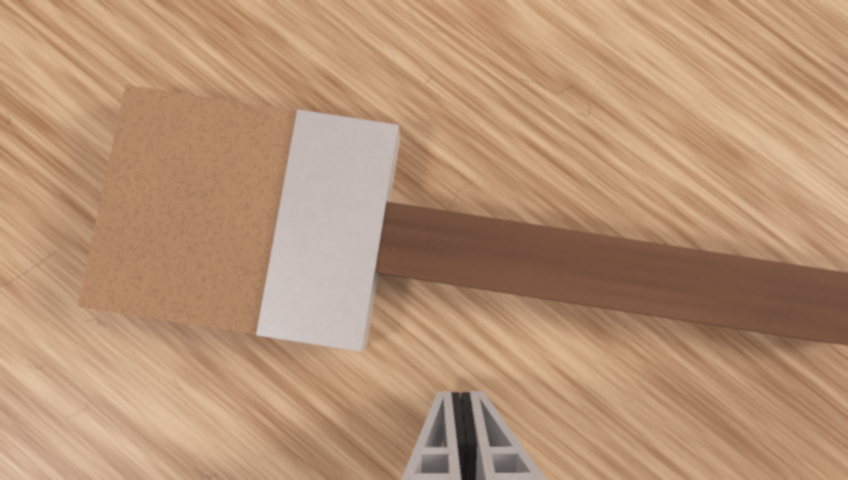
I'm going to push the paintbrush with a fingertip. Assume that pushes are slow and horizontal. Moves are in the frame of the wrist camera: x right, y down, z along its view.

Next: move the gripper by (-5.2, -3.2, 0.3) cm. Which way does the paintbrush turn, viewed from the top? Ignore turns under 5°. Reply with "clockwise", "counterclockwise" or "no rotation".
clockwise

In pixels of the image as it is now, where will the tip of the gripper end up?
(261, 284)

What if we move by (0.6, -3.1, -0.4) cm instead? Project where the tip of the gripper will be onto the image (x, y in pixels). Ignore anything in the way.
(484, 290)

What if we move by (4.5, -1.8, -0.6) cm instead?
(646, 347)
